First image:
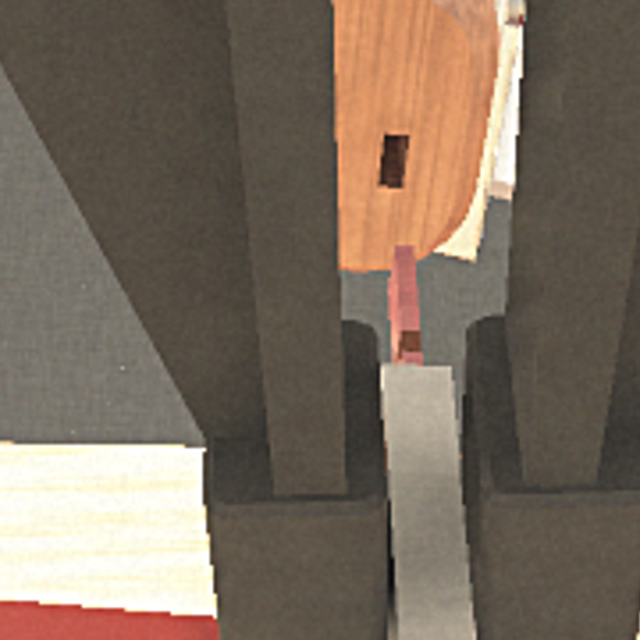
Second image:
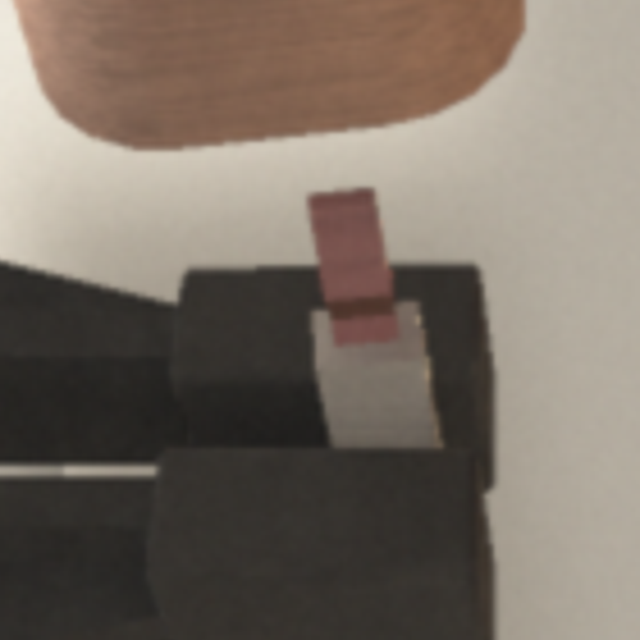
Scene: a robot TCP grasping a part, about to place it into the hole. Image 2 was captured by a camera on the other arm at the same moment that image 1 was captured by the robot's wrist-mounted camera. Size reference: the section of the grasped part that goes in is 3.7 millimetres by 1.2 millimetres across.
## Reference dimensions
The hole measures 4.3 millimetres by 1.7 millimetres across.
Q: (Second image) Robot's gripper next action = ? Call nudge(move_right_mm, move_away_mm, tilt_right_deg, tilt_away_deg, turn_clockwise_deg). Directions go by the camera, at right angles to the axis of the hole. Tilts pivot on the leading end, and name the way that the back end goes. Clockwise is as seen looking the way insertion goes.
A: nudge(-0.1, 0.0, 0, 0, 0)

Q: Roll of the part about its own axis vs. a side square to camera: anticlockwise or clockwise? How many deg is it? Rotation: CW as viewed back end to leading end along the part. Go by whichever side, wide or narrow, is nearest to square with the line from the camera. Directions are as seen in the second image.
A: 5.1° anticlockwise

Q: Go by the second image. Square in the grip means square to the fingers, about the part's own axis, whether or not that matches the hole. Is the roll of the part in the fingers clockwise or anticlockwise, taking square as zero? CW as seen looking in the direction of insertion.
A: clockwise
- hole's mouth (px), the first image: (393, 161)
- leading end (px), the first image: (400, 267)
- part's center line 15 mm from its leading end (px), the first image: (413, 436)
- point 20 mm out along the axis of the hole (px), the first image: (408, 370)
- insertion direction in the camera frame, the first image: [-0.04, -0.83, 0.56]
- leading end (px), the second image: (341, 198)
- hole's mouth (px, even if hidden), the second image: (314, 66)
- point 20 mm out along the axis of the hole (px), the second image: (360, 305)
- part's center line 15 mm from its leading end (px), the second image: (372, 364)
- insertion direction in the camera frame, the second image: [-0.20, -0.73, -0.66]
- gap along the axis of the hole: 10.5 mm
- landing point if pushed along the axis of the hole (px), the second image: (315, 65)
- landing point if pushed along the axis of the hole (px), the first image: (393, 162)
